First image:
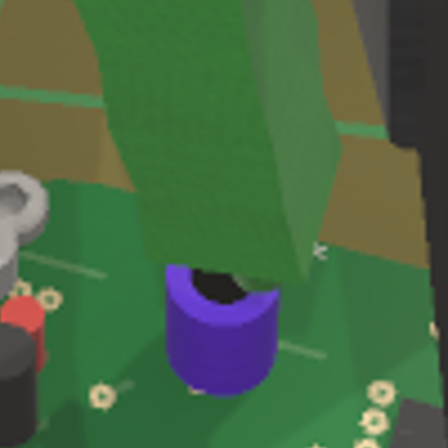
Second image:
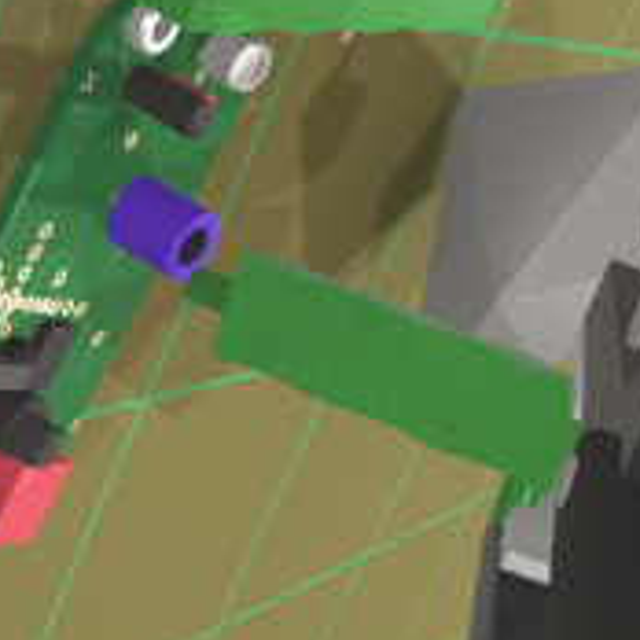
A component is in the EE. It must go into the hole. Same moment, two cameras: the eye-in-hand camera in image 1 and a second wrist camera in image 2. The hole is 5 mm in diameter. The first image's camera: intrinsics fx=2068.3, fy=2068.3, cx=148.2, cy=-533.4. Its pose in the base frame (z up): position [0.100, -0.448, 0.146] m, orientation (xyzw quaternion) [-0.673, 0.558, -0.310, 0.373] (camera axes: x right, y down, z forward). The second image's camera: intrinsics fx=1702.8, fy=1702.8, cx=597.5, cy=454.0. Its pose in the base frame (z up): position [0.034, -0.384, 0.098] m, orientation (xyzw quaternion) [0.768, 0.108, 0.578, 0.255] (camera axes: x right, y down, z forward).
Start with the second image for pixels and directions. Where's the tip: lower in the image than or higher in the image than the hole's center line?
lower

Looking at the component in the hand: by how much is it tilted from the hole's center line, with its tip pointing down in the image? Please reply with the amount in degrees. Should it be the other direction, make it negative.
+9

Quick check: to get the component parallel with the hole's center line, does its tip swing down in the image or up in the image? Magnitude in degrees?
9 degrees up

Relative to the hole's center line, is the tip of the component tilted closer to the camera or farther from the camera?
farther

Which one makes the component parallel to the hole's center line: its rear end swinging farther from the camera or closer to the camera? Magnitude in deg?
5 degrees farther
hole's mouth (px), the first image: (223, 275)
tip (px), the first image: (262, 269)
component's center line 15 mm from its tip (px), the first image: (229, 135)
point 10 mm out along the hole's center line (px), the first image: (226, 187)
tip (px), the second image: (196, 283)
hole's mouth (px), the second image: (192, 247)
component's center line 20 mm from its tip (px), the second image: (351, 346)
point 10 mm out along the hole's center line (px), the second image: (264, 292)
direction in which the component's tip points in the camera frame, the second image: [-0.89, -0.36, 0.28]
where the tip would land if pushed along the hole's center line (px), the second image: (177, 271)
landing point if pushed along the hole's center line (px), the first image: (261, 292)

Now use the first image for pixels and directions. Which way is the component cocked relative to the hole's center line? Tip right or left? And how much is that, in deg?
10 degrees right

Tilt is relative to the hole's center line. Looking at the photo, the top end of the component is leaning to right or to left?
left
